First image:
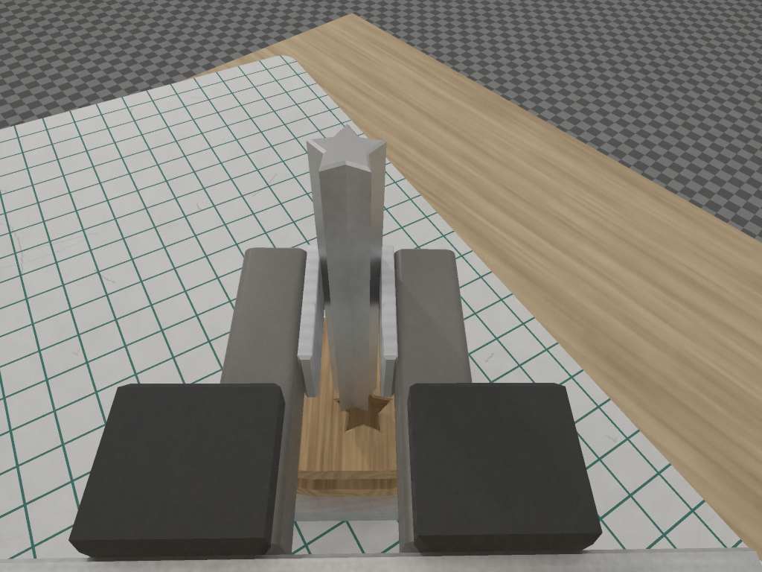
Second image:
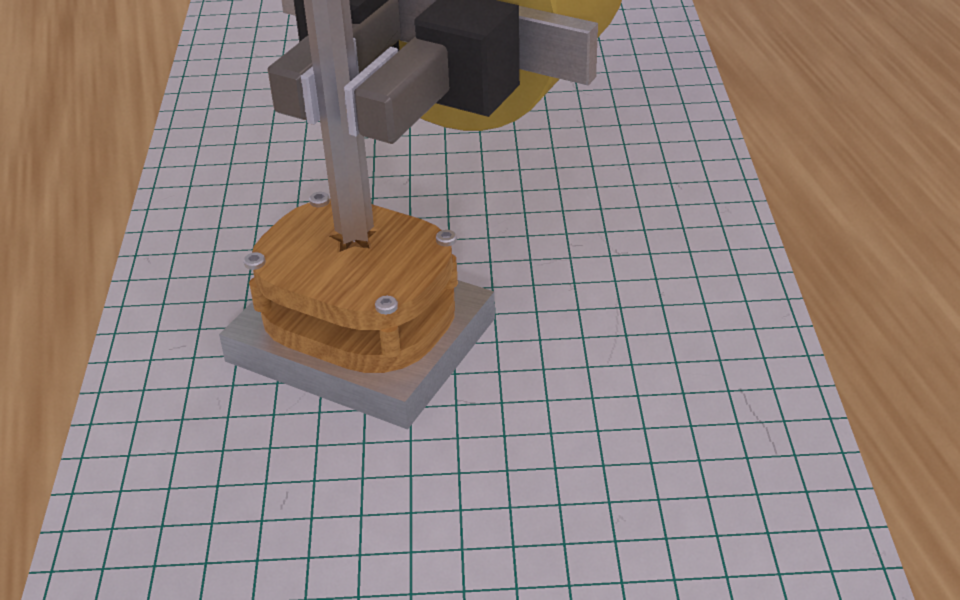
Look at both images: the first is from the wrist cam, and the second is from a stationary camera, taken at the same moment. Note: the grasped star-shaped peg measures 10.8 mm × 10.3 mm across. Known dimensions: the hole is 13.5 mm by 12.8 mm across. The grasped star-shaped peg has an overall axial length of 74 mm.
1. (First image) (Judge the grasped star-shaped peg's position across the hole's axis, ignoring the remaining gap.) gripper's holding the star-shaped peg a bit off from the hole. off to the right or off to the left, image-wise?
to the left
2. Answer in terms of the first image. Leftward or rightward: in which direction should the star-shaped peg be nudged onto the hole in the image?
Rightward
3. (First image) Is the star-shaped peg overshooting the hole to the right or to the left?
left
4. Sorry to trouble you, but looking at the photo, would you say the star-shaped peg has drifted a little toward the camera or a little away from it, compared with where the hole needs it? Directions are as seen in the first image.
away
